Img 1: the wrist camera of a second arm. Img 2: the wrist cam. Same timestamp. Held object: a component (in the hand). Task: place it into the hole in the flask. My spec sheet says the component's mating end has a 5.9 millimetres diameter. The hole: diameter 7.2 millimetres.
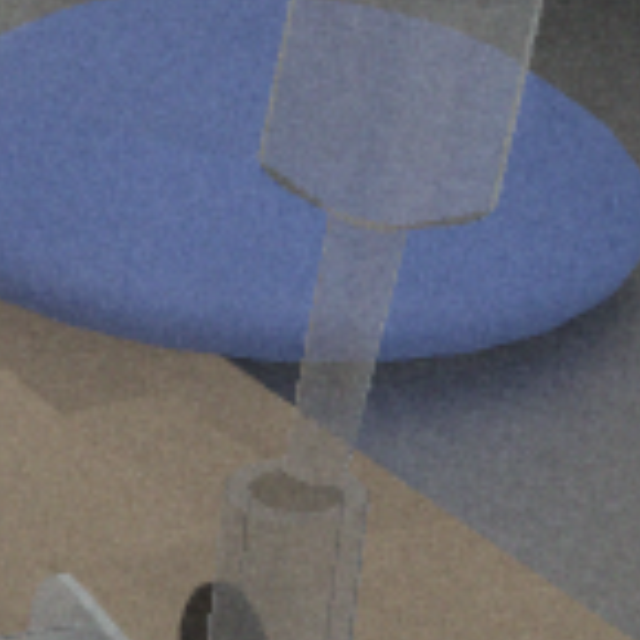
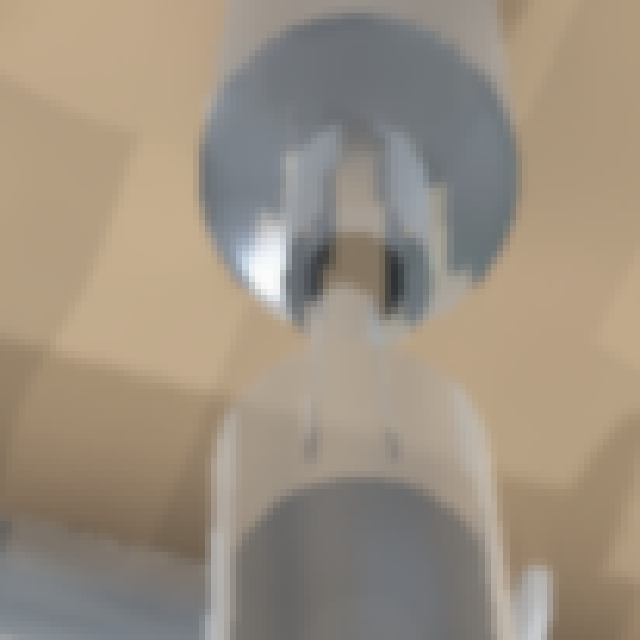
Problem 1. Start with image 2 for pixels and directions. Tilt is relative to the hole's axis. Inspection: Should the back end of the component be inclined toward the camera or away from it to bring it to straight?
The back end should be inclined 5° toward the camera.
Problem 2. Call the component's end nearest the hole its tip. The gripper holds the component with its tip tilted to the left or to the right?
The tip is tilted to the left.
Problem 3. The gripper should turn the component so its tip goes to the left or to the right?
So the tip goes to the right.
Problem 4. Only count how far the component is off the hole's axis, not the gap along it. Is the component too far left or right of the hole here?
left
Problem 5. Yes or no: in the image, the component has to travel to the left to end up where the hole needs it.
No
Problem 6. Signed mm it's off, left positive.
1 mm
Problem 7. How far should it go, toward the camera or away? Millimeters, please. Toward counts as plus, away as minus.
+2 mm
